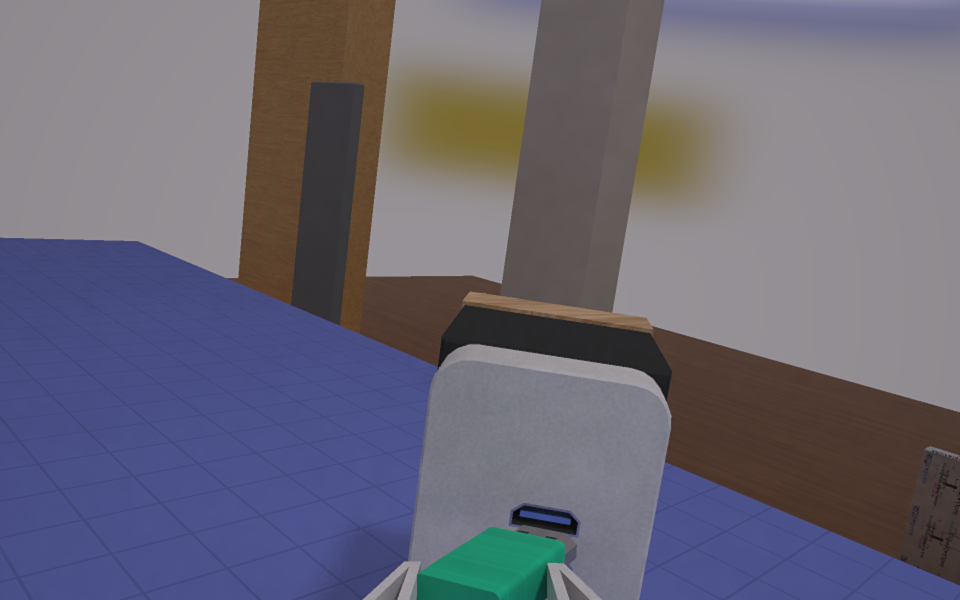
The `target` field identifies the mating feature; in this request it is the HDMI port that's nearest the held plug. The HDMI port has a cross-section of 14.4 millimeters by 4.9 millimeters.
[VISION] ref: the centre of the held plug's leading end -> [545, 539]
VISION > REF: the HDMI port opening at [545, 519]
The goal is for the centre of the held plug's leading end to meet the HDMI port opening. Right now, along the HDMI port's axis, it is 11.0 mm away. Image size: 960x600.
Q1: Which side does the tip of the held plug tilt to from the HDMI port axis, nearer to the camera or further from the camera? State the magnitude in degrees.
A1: Further, 6 degrees
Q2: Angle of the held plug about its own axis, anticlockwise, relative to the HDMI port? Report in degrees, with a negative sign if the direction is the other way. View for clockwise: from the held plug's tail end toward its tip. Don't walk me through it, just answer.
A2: 9
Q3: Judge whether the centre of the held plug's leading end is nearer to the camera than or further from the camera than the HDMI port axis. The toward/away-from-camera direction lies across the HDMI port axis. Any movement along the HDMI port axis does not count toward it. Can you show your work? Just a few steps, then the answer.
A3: Tip at [545, 539], HDMI port at [545, 519]
Gap along the axis ≈ 11.0 mm
Pushed straight in, it lands at [546, 515]
Its miss has a component of 3.3 px nearer to the camera
Scale that way ≈ 4.29 px/mm
Offset = 3.3 / 4.29 = 0.8 mm
So: Nearer
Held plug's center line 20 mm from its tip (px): [500, 574]
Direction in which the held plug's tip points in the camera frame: [0.49, -0.03, 0.87]
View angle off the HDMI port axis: 25 degrees
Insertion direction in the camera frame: [0.11, -0.16, 0.98]
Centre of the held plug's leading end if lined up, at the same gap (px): [544, 543]
